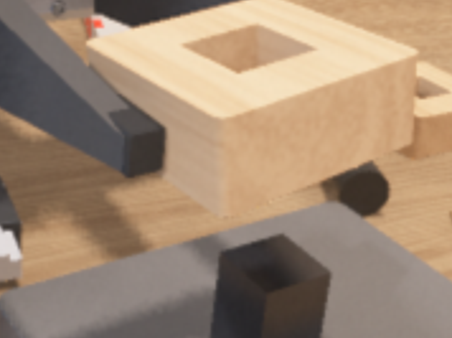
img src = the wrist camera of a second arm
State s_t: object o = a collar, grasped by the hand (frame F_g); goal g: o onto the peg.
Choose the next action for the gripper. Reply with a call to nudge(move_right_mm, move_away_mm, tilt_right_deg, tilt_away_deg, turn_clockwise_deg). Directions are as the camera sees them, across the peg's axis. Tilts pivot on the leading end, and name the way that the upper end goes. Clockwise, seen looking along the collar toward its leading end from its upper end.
nudge(8.4, -5.0, 7, 1, 2)
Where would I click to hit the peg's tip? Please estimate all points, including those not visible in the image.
(275, 261)
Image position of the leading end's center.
(250, 135)
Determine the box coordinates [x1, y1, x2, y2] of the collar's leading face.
[90, 72, 417, 221]
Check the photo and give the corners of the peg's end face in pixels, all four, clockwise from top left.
(219, 251), (282, 232), (332, 272), (267, 294)
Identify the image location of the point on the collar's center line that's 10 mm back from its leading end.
(249, 89)
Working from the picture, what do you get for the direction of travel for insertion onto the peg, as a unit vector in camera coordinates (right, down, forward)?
[-0.11, 0.92, 0.38]
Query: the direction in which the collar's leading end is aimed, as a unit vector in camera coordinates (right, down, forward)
[0.02, 0.92, 0.39]
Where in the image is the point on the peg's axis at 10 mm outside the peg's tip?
(281, 219)
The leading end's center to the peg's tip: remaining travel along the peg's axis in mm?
25.1 mm
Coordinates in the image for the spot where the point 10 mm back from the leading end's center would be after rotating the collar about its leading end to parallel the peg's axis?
(255, 89)
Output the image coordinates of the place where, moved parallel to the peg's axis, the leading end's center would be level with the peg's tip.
(237, 243)
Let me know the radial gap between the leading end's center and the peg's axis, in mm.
9.7
